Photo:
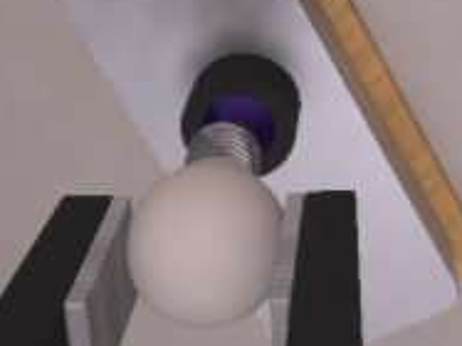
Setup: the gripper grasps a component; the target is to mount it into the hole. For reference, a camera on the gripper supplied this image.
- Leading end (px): [224, 153]
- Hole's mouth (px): [238, 129]
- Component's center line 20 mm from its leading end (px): [212, 221]
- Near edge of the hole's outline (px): [247, 97]
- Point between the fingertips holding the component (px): [212, 241]
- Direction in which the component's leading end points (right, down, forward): [-0.06, -0.30, 0.95]
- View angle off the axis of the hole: 28°
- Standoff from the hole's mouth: 19.1 mm
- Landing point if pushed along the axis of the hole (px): [239, 102]
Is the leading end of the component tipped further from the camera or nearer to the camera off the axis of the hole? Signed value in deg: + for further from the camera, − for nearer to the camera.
1
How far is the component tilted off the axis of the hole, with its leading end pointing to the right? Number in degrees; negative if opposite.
-3
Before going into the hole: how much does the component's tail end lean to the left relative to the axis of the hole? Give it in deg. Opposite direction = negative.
-3
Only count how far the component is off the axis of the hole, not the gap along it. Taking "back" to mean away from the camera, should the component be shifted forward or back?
back
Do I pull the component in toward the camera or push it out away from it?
Push it out away from the camera, 5.2 mm.
